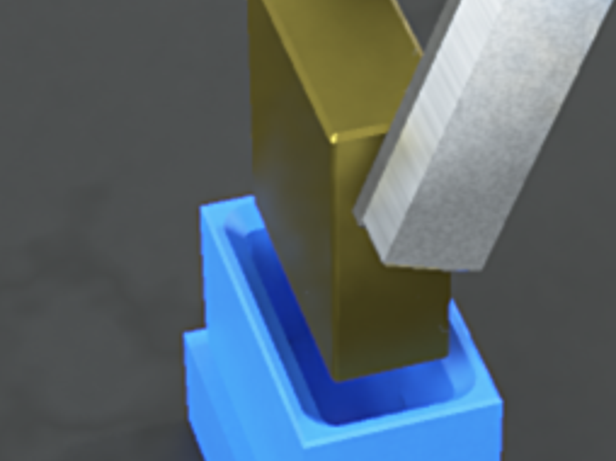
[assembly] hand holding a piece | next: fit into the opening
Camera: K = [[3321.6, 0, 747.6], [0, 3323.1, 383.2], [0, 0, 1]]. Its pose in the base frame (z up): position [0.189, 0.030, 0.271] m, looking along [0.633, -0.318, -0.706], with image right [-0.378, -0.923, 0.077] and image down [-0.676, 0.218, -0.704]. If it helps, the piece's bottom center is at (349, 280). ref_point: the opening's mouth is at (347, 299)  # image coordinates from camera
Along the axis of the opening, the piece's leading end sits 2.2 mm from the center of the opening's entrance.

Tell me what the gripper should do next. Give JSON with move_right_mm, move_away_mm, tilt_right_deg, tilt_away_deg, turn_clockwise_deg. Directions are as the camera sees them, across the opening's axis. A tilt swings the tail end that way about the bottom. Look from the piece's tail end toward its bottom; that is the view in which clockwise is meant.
{"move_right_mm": -0.2, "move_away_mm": -0.5, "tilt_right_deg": 0, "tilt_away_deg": 0, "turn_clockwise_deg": 0}
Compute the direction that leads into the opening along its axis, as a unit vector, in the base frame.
[0.00, 0.00, -1.00]
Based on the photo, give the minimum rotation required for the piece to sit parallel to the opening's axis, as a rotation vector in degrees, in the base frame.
[0, 0, 0]
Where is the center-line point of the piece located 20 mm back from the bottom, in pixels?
(348, 126)
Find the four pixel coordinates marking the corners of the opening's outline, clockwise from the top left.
(240, 218), (367, 191), (459, 384), (325, 415)
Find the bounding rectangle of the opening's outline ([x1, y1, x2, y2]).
[240, 191, 459, 415]
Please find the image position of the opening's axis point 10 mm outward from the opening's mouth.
(346, 225)
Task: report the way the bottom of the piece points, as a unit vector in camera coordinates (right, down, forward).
[-0.08, 0.70, 0.71]
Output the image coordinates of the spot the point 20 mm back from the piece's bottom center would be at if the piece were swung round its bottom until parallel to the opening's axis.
(348, 127)
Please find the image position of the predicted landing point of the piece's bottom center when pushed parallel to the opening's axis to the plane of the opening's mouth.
(349, 296)
